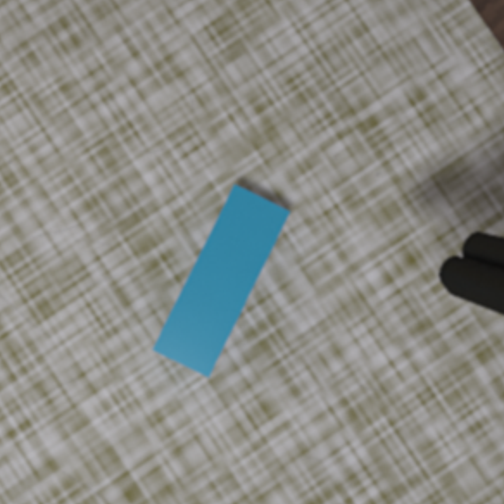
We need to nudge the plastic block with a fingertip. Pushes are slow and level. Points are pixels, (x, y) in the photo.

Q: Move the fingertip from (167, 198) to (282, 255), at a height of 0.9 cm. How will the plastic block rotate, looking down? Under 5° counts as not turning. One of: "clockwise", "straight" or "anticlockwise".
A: clockwise
